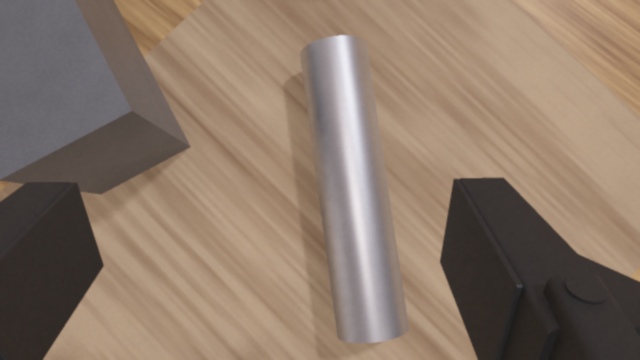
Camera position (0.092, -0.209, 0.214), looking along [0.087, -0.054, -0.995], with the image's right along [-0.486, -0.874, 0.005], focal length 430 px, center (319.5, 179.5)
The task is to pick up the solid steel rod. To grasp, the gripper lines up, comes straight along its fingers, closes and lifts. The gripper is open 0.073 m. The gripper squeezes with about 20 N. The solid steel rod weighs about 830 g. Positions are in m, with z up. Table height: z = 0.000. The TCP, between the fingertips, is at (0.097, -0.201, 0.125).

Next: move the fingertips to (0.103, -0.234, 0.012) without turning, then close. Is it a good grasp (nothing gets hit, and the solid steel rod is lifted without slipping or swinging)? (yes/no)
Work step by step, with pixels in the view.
Open fingertips: (275, 181) and (429, 179)
Their height above the table: 0.012 m
Way in: clear.
The fingers overlap it by 0.032 m from their tips.
Width at the pads: 0.034 m
Once gripped, the pads press on it about 10° from head-on.
Weight: about 830 g
Center of mass: (352, 186)
The pads can hold that.
Answer: yes

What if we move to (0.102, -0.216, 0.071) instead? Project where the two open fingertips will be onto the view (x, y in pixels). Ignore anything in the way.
(210, 192) and (428, 189)

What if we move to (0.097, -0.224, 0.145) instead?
(158, 154) and (608, 150)

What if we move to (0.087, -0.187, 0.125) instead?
(51, 302) and (412, 298)

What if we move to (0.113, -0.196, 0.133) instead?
(8, 166) and (392, 162)

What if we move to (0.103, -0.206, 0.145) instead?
(41, 178) and (496, 173)

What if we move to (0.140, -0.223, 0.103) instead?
(140, 44) and (413, 42)

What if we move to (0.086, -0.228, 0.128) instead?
(232, 209) and (596, 205)

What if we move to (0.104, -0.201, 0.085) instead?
(151, 206) and (395, 204)
